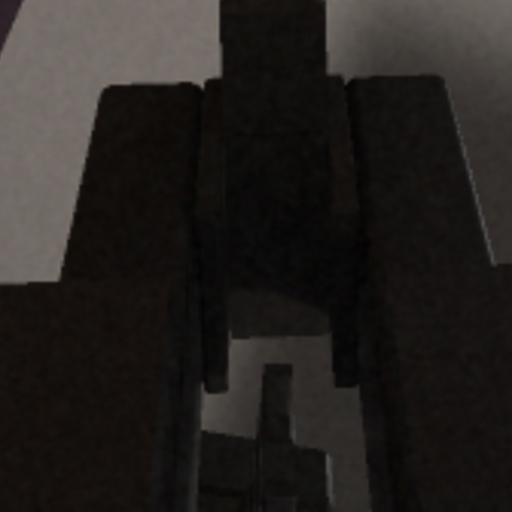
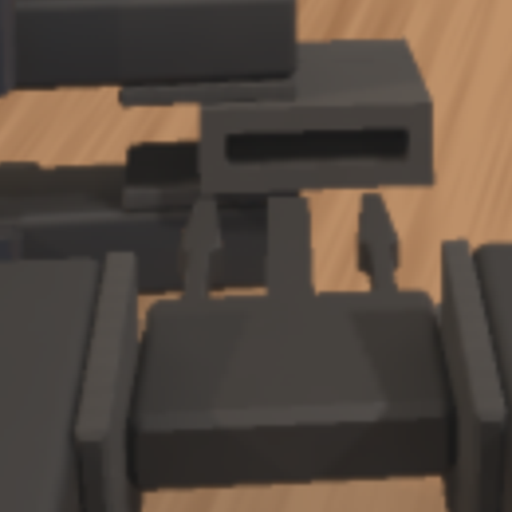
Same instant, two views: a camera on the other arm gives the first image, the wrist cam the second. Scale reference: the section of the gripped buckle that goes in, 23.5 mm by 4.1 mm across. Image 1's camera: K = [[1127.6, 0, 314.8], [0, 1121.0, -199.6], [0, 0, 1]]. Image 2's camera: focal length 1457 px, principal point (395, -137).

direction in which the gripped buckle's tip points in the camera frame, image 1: [0.09, -0.96, -0.28]
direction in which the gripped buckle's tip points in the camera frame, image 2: [-0.08, -0.19, 0.98]
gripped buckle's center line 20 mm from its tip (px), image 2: (290, 296)
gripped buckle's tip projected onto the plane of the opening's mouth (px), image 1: (276, 269)
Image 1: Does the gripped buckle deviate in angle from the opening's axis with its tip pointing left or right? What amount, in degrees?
6° right
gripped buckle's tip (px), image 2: (288, 212)
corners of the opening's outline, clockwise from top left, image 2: (223, 133), (409, 127), (409, 163), (224, 169)
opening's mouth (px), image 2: (317, 148)
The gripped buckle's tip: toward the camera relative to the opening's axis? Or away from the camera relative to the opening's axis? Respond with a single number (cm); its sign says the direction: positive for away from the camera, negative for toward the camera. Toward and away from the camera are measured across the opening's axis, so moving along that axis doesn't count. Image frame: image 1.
-0.39
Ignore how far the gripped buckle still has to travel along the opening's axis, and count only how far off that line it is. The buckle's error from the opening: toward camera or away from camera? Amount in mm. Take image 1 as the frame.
Toward camera, 3.9 mm.
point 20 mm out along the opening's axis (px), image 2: (322, 196)
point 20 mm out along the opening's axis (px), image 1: (280, 374)
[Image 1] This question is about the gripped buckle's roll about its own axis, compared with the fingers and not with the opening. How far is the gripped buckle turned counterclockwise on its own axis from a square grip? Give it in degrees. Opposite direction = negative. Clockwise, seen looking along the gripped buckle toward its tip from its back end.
0
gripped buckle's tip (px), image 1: (279, 425)
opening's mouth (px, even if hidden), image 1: (278, 248)
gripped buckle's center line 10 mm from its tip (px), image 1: (273, 485)
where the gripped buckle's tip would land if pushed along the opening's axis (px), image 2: (287, 151)
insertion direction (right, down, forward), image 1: [-0.01, -0.96, -0.29]
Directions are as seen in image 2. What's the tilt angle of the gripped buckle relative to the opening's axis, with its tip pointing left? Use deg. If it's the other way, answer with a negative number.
0
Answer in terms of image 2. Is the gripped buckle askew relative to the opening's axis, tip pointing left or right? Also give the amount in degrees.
0°
